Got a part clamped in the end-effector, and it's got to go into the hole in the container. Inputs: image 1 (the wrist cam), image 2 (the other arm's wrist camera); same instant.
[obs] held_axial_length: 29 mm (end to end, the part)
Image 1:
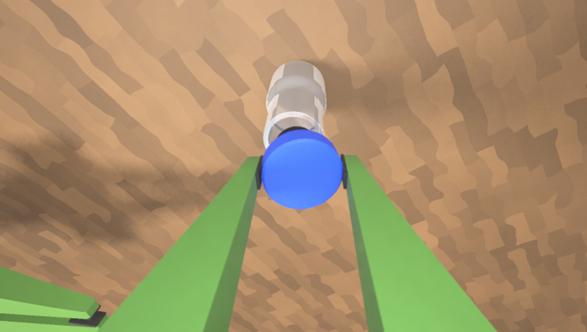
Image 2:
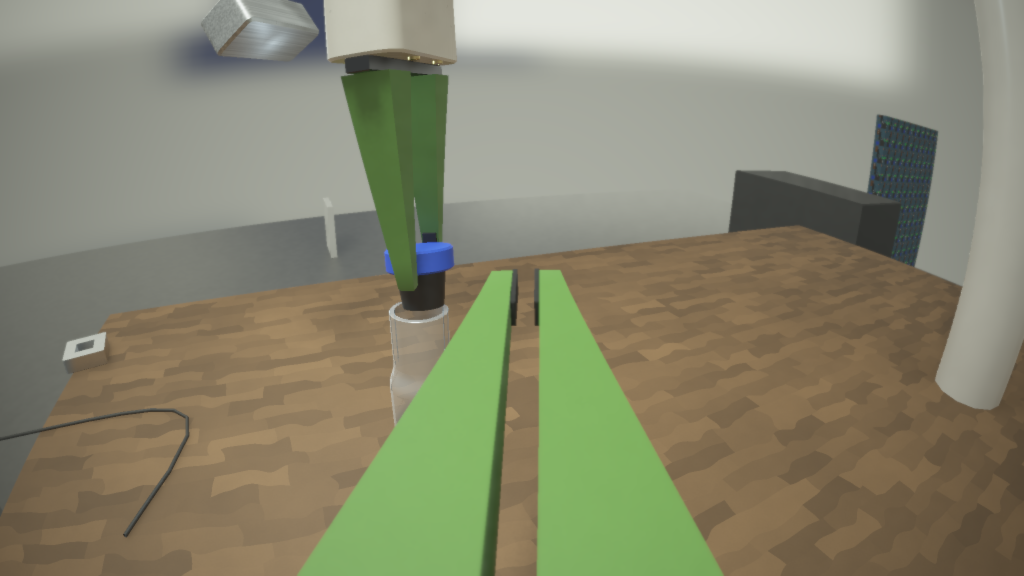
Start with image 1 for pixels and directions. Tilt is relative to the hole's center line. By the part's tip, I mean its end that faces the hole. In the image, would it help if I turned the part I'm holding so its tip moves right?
Yes
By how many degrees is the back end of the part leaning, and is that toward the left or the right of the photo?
7°, toward the right.
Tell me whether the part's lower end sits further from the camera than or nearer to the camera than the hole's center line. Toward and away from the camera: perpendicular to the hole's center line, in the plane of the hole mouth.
Further
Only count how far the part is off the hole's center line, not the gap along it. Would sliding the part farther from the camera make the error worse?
Yes
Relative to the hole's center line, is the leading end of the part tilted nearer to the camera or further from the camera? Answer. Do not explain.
Further
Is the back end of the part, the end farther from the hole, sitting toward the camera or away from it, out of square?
Toward the camera
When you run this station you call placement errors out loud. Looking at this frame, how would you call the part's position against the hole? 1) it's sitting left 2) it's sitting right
2
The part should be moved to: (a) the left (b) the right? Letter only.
a
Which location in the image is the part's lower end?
(295, 146)
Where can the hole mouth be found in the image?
(293, 140)
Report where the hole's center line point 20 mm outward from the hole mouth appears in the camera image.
(291, 163)
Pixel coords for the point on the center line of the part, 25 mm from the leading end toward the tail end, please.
(302, 172)
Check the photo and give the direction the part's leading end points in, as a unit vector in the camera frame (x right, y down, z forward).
[-0.10, -0.49, 0.87]
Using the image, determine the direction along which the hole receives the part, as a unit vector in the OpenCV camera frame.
[0.04, -0.58, 0.82]
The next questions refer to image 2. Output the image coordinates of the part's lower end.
(423, 305)
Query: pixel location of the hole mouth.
(418, 309)
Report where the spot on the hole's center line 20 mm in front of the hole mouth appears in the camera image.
(416, 270)
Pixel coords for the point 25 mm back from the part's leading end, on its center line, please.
(419, 254)
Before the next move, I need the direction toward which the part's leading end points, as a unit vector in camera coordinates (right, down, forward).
[0.05, 0.97, 0.22]
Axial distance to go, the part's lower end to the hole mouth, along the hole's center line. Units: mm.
1.8 mm
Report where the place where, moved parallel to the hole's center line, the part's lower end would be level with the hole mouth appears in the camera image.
(423, 309)
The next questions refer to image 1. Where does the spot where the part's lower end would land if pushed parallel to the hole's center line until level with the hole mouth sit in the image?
(296, 144)
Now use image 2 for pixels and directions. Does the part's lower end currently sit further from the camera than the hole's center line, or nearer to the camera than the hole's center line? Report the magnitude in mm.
Further, 0.3 mm
